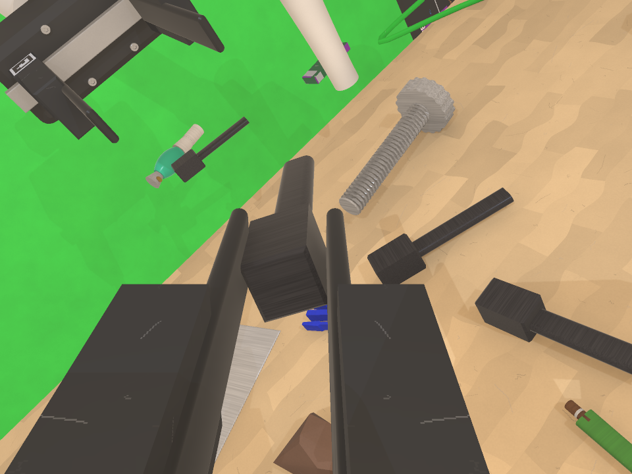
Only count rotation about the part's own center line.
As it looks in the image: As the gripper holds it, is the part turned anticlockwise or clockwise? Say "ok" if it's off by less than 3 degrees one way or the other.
Anticlockwise
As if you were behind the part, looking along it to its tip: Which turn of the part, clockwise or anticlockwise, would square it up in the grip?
Clockwise
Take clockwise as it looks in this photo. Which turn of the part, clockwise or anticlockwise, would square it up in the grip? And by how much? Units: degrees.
Clockwise, 19 degrees
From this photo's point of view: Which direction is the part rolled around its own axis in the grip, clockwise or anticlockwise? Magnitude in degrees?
Anticlockwise, 19 degrees
